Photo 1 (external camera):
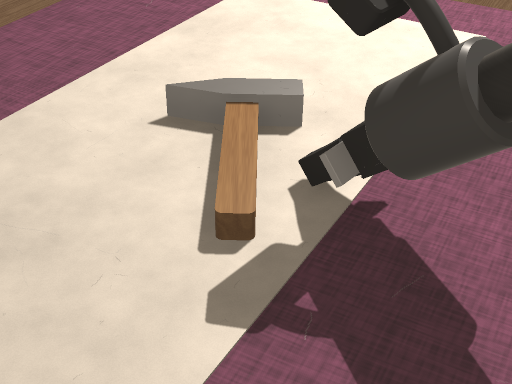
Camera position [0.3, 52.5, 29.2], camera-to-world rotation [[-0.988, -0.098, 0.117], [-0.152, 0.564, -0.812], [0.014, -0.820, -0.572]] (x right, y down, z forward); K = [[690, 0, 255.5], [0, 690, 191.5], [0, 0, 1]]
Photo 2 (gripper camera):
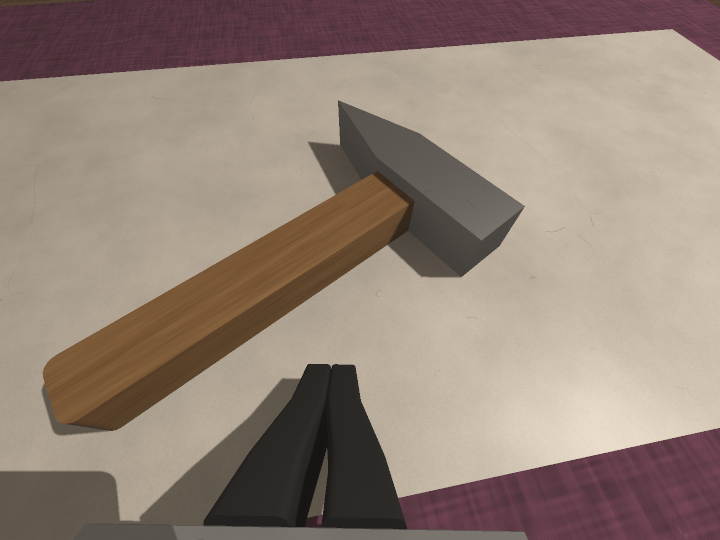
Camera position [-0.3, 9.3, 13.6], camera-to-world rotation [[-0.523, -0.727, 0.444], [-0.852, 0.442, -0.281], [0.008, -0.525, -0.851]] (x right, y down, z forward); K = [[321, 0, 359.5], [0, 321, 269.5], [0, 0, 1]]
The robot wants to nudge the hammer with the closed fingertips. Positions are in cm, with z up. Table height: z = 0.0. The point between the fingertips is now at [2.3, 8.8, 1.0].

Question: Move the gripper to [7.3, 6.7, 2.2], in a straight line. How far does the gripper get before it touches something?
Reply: About 4.0 cm

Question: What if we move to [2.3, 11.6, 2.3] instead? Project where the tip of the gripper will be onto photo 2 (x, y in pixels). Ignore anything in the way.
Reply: [251, 429]
